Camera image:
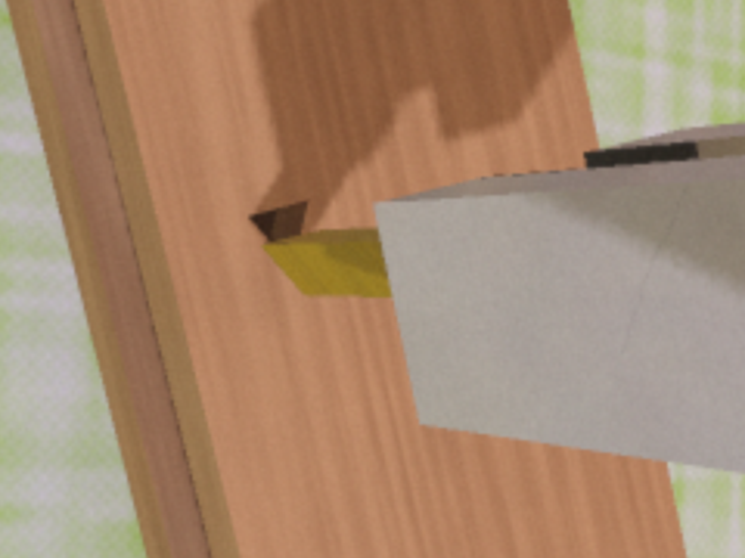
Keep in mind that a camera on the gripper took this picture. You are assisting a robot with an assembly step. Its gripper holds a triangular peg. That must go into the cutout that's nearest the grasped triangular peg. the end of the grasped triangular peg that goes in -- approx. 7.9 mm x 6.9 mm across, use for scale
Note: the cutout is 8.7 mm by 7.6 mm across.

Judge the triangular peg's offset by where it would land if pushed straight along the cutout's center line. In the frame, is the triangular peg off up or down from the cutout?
down
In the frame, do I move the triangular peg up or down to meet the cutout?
up
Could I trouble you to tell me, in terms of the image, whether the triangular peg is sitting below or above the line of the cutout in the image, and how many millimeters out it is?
Below, 3.4 mm
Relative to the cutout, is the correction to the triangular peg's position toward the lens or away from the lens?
Away from the lens
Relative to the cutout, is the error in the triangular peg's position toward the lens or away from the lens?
Toward the lens
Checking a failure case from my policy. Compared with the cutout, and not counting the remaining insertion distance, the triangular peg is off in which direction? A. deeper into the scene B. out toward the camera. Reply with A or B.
B
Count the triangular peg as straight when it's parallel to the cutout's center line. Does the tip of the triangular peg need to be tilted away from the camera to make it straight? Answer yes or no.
no
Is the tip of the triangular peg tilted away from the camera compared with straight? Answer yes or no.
yes
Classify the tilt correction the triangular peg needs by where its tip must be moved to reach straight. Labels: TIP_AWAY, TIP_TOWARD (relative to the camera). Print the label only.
TIP_TOWARD
